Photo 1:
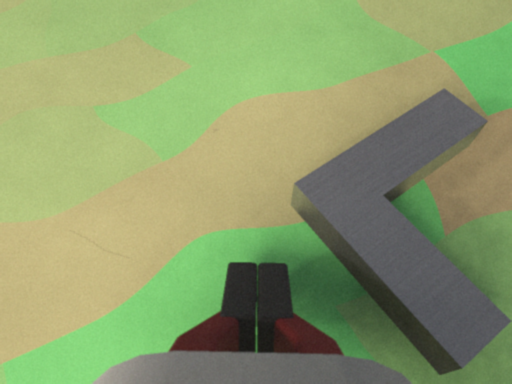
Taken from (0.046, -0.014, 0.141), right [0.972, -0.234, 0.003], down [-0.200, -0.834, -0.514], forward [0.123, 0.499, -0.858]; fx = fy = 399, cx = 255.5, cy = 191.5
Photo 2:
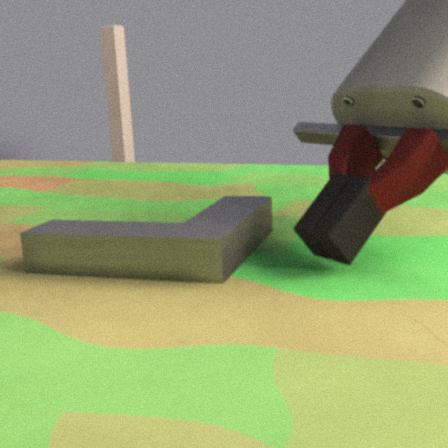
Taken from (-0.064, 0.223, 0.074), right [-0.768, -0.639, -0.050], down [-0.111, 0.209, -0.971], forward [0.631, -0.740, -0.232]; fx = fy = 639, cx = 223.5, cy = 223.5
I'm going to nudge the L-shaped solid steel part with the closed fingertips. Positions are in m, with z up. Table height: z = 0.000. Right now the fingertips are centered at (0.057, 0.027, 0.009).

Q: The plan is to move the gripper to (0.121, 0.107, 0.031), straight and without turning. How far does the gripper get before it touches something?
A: About 0.028 m

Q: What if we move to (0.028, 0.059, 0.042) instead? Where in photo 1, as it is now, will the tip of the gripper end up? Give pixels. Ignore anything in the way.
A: (139, 170)

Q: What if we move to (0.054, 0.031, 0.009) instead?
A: (246, 274)
